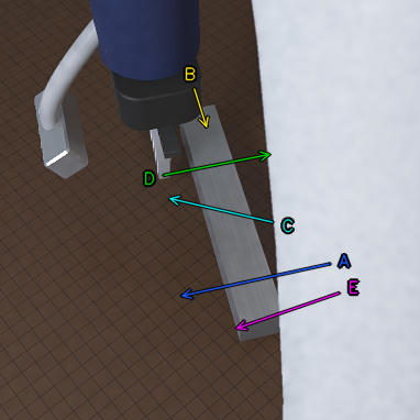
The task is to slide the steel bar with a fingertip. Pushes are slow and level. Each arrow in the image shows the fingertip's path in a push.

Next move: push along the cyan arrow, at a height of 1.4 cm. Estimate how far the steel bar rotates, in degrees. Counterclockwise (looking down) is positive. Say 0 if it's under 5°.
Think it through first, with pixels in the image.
The push goes from (272, 222) to (170, 198).
In the image, it goes mostly left.
The center of mass is at (226, 212).
The push's line passes through the center of mass.
Pushing left, through the center of mass, slides it with almost no turn.
Answer: 0
